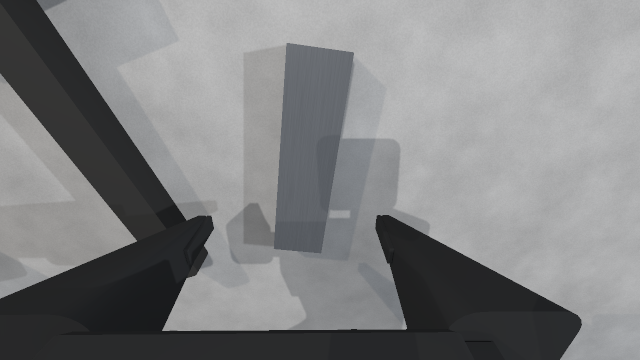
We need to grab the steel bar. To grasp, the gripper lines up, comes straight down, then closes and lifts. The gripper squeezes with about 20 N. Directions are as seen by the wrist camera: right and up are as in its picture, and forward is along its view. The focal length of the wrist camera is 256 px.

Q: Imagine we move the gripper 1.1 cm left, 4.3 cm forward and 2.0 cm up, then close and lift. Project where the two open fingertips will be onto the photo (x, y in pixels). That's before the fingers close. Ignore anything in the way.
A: (223, 177) and (342, 177)

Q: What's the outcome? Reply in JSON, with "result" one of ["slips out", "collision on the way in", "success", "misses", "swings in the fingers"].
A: {"result": "success"}
